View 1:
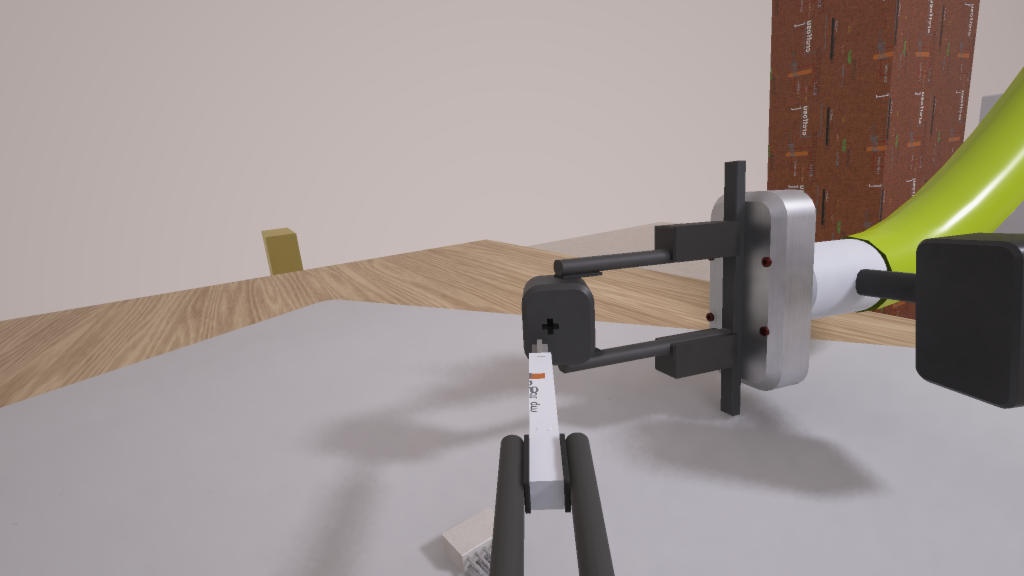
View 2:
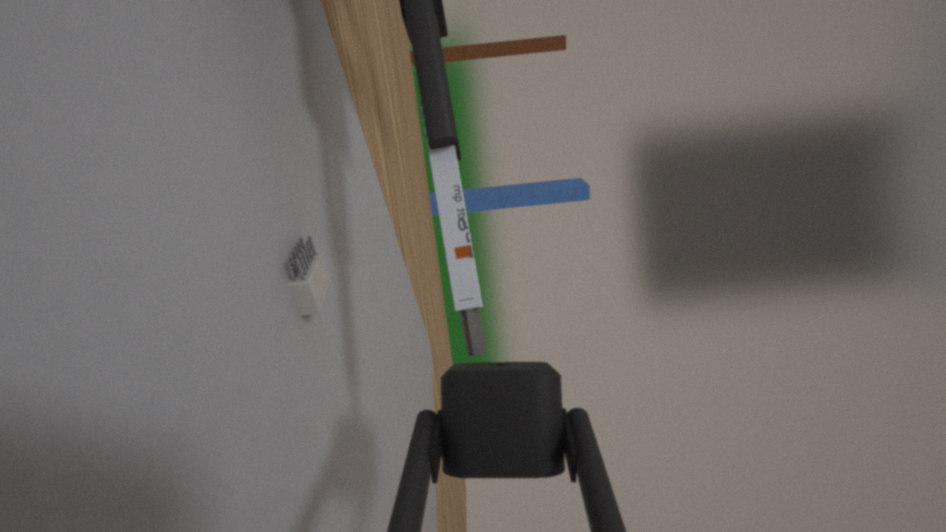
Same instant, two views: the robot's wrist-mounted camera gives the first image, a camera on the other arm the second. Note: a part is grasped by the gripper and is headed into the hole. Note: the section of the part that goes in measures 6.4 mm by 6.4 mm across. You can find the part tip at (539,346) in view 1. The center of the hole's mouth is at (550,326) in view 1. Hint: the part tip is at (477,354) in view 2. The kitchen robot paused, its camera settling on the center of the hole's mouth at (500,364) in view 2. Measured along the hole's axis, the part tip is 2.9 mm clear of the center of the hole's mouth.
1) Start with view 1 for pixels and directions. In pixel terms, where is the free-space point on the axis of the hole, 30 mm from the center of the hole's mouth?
(552,347)

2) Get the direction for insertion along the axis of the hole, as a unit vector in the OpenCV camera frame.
[0.05, -0.17, 0.98]

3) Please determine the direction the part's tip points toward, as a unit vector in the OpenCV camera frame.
[0.03, -0.31, 0.95]

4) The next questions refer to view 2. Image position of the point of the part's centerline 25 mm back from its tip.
(464,279)

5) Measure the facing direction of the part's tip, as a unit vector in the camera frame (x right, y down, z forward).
[0.17, 0.98, -0.11]

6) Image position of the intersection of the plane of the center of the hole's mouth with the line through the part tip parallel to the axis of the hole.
(477,363)

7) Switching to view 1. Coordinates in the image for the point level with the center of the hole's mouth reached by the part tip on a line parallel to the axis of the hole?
(539,344)

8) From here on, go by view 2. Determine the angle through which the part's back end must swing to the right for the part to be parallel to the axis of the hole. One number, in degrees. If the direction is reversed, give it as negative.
9

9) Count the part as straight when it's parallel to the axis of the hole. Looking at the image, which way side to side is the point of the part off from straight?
Right

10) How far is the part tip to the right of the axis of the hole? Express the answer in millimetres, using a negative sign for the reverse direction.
-7.3

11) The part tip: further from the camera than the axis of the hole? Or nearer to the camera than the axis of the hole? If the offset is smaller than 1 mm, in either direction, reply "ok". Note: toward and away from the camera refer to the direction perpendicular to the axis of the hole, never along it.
Further

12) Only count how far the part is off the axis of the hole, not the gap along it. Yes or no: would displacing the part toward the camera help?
Yes

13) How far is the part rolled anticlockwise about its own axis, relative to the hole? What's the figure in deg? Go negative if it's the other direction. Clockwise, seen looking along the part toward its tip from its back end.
0
